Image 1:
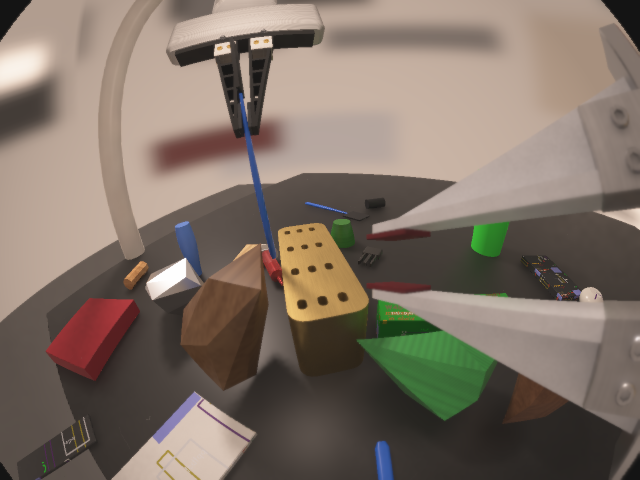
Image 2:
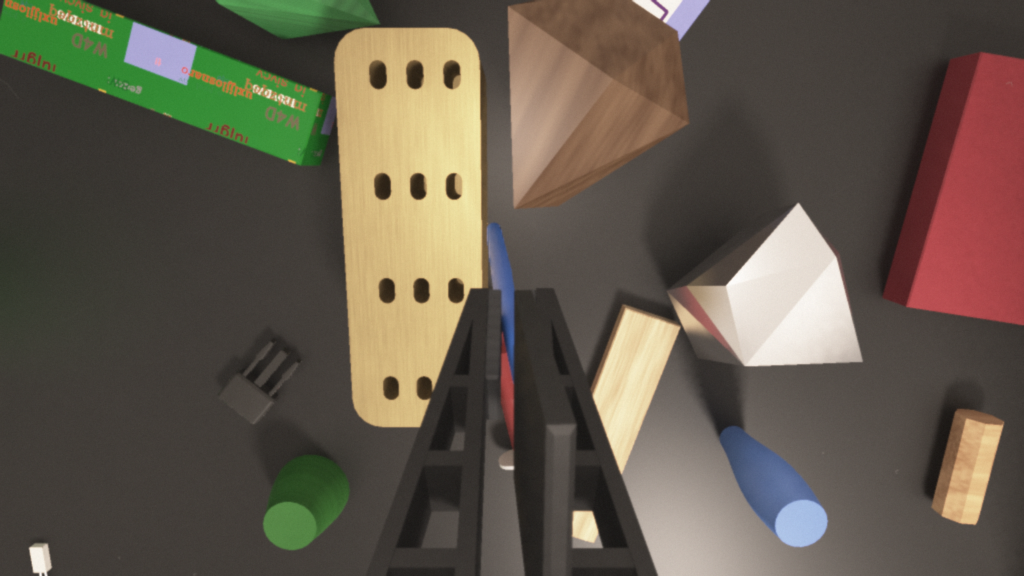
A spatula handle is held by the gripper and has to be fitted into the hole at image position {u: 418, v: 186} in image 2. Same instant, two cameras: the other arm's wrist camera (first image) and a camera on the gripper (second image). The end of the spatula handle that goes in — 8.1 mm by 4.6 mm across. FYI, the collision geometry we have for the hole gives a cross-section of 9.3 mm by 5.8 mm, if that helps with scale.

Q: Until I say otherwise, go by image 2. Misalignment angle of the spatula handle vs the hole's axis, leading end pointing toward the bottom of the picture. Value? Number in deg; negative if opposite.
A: -5
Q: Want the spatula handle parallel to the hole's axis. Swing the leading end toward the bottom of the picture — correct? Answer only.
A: Yes
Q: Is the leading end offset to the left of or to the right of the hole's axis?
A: Right
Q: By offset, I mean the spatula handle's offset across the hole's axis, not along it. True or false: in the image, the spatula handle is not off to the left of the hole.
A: True
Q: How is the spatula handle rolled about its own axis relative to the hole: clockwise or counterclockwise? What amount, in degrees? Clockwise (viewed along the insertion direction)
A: 0°
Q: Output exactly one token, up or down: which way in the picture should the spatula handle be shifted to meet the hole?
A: up
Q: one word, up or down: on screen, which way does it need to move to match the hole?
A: up
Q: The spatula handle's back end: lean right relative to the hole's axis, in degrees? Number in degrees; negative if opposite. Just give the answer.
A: 4
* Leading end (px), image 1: (274, 257)
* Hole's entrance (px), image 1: (312, 268)
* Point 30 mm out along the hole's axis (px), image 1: (308, 229)
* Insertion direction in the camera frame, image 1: [0.07, 0.88, 0.47]
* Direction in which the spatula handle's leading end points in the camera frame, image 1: [0.15, 0.90, 0.40]
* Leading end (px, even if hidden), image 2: (493, 232)
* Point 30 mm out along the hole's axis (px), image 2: (403, 190)
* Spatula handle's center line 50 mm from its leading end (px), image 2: (500, 268)
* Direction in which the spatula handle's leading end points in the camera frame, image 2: [-0.06, -0.28, 0.96]
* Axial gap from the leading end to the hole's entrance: 0.0057 m
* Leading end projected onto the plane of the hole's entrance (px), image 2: (494, 230)
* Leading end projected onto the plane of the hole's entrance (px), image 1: (275, 264)
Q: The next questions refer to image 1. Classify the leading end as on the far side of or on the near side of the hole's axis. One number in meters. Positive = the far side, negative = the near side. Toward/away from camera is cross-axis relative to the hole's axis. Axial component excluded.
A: 0.0144
